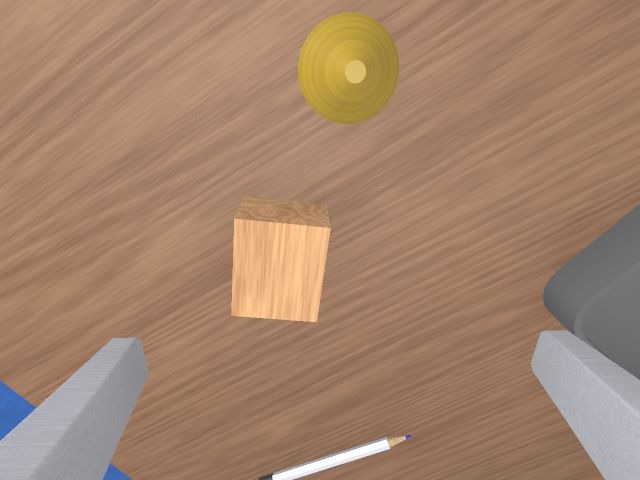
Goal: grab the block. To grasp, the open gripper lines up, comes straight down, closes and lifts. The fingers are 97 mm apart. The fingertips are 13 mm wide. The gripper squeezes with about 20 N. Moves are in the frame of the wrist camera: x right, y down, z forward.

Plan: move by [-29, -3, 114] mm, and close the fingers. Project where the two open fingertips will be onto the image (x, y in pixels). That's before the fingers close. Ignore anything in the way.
[189, 286] and [365, 284]

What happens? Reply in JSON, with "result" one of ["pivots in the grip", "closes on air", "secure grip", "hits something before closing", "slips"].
{"result": "closes on air"}

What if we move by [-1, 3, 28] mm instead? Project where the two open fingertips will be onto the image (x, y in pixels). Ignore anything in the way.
[184, 337] and [484, 332]

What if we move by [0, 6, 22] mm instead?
[178, 354] and [495, 348]

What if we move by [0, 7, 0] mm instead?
[144, 383] and [535, 374]
